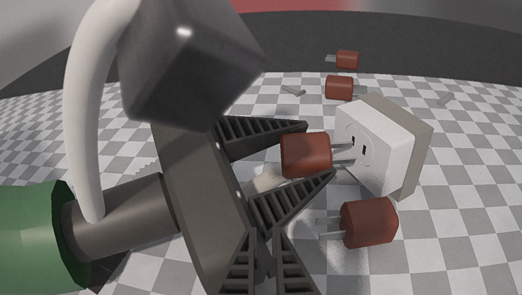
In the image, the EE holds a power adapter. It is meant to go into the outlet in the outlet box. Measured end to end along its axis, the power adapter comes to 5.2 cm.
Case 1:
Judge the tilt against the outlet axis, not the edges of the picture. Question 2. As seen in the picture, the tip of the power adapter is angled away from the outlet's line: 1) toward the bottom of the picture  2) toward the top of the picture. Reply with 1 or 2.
1

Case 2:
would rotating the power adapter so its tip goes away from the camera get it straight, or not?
yes

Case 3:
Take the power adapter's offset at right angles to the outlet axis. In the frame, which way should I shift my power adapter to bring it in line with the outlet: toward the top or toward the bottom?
top

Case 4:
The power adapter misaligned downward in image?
Yes

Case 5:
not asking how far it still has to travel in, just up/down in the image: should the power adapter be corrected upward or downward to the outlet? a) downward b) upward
b
